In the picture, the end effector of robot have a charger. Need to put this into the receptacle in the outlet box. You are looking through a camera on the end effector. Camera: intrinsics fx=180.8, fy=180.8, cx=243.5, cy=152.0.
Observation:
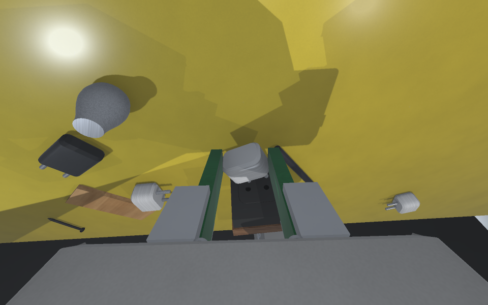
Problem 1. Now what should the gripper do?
Tilt the charger's rear end 24° right and 4° to the far side, pivoting on its tip. Roll it 4° counterclockwise, as seen from its rear end. Shift the charger 7 mm to the near side. Then slide it straight in.
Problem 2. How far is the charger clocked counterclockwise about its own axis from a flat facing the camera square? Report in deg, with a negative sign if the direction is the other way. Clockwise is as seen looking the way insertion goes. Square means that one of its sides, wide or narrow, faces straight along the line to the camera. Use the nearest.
-29
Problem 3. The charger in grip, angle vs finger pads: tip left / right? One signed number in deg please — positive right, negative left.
24
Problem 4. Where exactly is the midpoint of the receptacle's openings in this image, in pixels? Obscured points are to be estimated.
x=257, y=188
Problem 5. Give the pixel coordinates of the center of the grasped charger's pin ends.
x=257, y=178
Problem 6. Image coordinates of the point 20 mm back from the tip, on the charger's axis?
x=249, y=168
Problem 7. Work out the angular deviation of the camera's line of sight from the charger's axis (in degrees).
37
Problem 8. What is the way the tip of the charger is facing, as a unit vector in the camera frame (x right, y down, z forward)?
[0.44, 0.57, 0.70]
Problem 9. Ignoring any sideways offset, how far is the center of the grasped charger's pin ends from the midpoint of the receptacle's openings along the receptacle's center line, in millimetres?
8 mm
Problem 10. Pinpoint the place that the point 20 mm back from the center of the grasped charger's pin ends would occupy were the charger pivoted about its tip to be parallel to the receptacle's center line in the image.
x=258, y=167
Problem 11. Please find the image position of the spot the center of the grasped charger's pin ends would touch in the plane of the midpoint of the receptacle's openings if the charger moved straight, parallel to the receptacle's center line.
x=257, y=182
